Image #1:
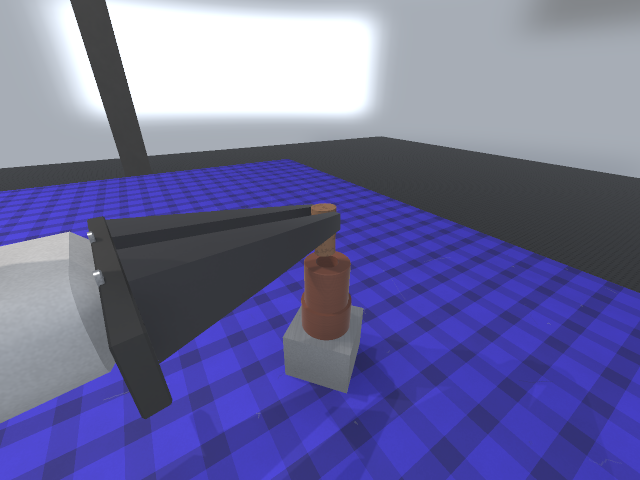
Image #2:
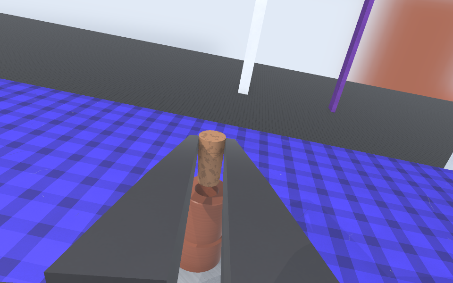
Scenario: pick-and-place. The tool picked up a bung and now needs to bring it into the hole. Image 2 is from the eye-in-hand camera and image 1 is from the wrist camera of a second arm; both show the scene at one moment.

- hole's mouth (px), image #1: (327, 261)
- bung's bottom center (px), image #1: (324, 251)
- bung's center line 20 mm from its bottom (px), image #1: (323, 215)
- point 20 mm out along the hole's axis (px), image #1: (328, 227)
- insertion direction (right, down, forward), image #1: [-0.01, 0.89, 0.46]
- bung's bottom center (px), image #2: (208, 180)
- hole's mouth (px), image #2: (206, 189)
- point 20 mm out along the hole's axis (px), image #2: (212, 155)
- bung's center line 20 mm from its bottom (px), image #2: (211, 144)
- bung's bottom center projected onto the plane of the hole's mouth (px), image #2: (206, 191)
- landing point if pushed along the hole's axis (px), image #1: (324, 262)
